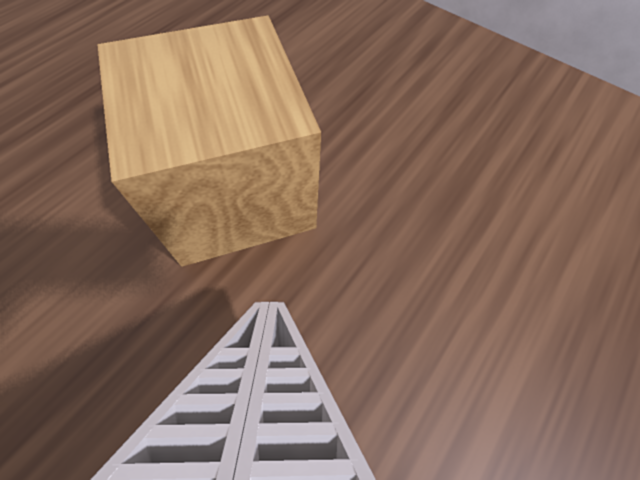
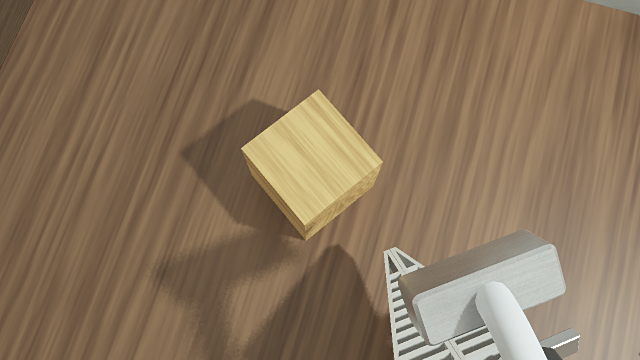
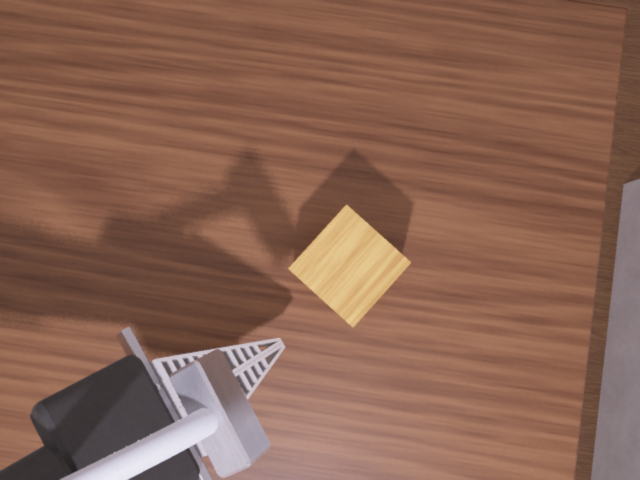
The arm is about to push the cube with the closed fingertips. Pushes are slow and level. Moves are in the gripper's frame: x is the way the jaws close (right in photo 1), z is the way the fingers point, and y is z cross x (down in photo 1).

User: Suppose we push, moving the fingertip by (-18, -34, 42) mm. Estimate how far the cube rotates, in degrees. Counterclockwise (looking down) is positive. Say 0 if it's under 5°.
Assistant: 0

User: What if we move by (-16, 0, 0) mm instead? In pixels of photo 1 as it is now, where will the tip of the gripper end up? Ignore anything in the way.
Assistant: (213, 322)

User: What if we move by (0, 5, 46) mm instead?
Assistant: (281, 259)

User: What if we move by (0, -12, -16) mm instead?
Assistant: (261, 321)

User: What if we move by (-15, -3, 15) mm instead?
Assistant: (226, 285)

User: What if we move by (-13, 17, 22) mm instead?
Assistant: (240, 321)
